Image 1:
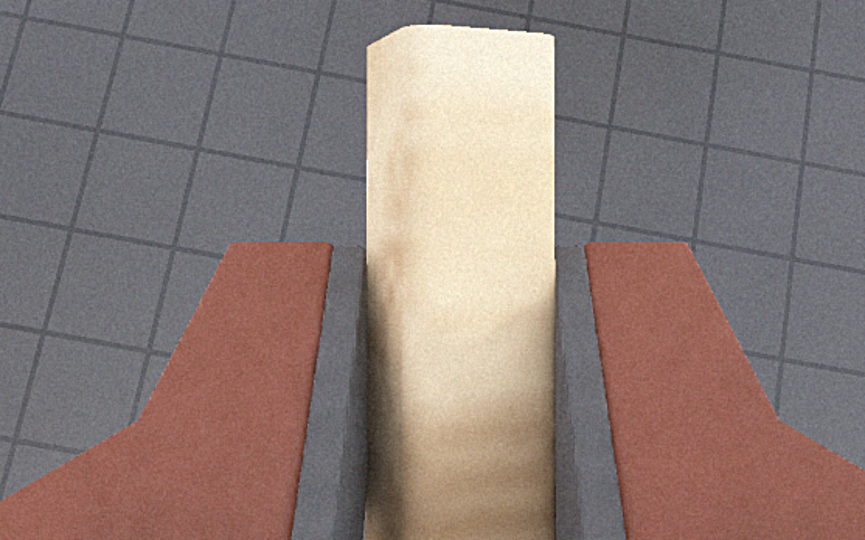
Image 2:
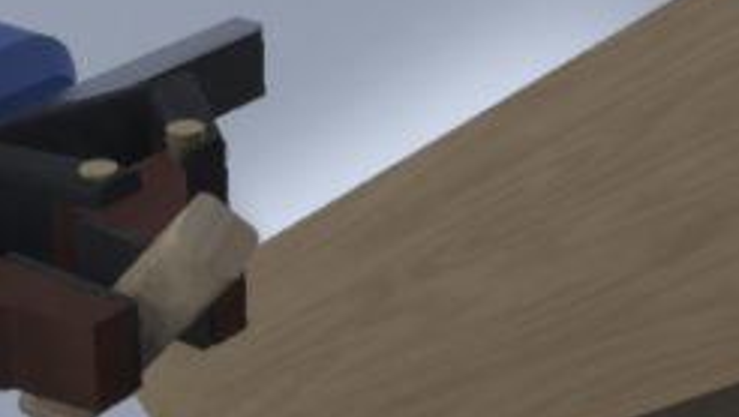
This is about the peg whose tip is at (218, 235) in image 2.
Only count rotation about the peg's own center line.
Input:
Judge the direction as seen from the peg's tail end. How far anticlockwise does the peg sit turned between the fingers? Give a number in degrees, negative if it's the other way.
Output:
-23
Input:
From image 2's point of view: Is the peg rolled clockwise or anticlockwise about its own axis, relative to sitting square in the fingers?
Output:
anticlockwise
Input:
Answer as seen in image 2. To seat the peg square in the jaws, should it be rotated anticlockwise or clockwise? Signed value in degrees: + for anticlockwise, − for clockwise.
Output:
-23
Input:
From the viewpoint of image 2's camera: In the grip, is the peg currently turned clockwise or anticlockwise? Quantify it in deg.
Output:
23 degrees anticlockwise
